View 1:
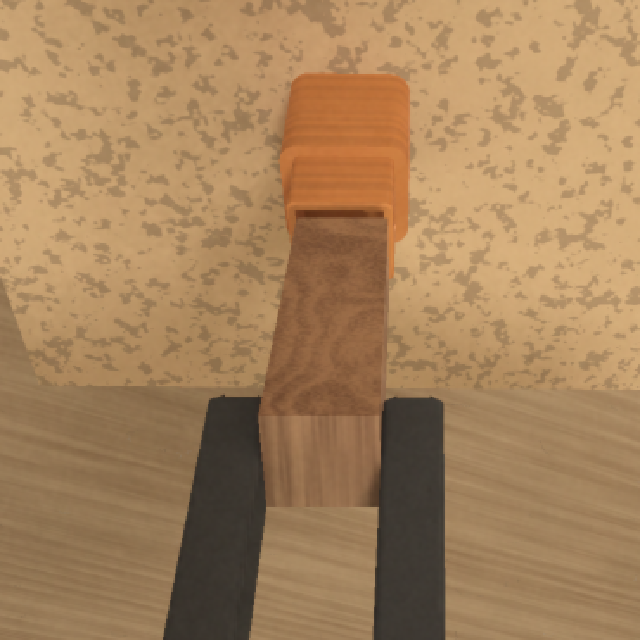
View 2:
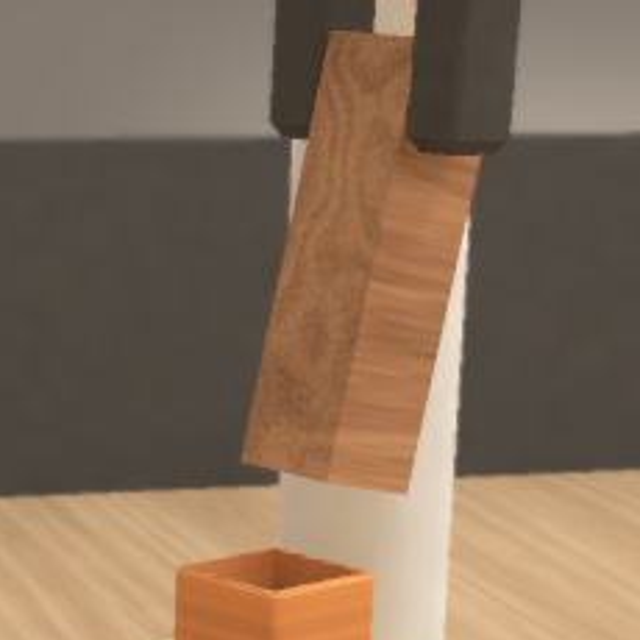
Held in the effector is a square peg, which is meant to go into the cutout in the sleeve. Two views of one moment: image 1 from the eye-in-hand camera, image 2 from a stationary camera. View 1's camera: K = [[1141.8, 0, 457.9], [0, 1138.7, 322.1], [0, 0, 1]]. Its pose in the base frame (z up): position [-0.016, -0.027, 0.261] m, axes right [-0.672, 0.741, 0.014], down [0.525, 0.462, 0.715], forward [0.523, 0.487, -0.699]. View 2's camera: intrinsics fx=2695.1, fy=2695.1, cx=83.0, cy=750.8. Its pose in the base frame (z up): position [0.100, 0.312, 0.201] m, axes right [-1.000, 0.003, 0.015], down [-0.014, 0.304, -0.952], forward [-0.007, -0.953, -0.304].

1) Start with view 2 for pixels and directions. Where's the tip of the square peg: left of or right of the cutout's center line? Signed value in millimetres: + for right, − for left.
+4.7
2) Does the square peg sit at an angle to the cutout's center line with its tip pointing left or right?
left
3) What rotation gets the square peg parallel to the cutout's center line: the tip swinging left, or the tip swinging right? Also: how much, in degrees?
right, 9.7°
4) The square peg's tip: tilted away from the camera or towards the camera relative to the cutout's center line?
towards
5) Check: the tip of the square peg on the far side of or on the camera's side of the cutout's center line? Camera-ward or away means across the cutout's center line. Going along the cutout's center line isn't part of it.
far side
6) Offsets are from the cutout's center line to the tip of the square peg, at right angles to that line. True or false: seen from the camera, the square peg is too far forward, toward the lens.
False
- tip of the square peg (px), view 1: (343, 258)
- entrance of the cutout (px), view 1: (341, 243)
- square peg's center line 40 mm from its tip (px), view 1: (324, 435)
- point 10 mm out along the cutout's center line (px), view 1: (337, 290)
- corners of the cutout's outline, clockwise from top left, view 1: (294, 210), (384, 211), (385, 275), (301, 275)
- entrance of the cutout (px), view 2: (275, 569)
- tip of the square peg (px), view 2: (323, 478)
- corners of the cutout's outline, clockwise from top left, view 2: (188, 567), (275, 549), (362, 572), (274, 591)
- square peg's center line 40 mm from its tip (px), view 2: (405, 93)
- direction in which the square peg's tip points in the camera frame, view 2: [-0.20, 0.97, 0.16]
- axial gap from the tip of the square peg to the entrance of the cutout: 9.2 mm
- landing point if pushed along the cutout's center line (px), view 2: (320, 564)
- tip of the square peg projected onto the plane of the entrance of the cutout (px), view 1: (347, 215)
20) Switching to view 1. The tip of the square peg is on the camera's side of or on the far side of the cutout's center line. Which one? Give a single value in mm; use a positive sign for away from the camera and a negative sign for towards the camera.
-5.6
